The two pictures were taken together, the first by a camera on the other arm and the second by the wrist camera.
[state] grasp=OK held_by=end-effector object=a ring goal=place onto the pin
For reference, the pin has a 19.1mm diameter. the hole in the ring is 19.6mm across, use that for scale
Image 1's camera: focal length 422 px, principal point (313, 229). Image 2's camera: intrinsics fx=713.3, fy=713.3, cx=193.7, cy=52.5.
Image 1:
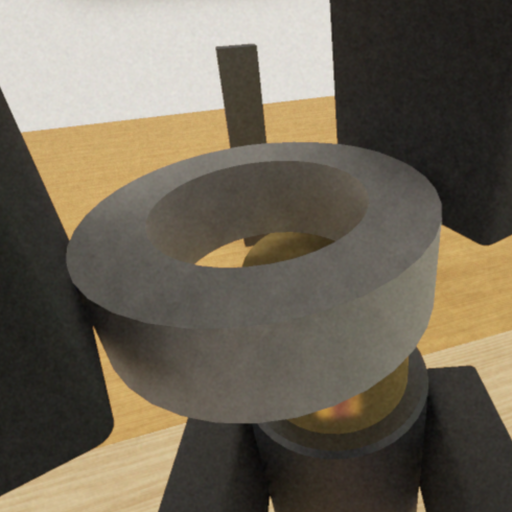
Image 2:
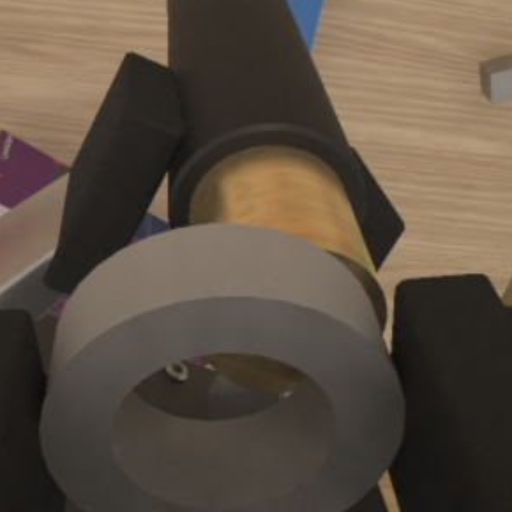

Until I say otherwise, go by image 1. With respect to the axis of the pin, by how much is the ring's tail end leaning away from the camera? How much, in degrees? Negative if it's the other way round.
0.0
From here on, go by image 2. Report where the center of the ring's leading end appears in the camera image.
(216, 351)
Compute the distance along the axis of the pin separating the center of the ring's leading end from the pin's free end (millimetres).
1.3 mm
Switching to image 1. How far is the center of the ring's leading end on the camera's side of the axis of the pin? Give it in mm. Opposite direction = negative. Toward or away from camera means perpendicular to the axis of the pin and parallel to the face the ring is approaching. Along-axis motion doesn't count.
4.7
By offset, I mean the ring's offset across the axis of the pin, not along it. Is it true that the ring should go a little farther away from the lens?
Yes
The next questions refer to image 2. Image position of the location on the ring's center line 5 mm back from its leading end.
(220, 395)
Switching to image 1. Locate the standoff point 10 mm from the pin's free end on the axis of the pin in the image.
(319, 178)
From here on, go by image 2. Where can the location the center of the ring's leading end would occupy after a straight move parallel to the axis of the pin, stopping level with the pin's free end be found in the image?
(215, 341)
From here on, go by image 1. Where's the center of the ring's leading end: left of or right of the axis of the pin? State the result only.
Left
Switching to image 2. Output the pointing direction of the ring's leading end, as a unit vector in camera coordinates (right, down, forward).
[-0.04, -0.42, 0.91]
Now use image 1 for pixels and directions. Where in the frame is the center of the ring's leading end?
(271, 283)
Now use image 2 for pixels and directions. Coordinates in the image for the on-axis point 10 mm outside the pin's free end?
(309, 412)
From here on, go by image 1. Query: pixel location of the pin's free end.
(326, 259)
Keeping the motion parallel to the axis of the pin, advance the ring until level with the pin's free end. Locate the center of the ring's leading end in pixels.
(273, 293)
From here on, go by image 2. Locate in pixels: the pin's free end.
(290, 323)
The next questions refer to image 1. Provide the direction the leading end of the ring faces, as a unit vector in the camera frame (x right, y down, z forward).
[0.07, 0.85, 0.51]
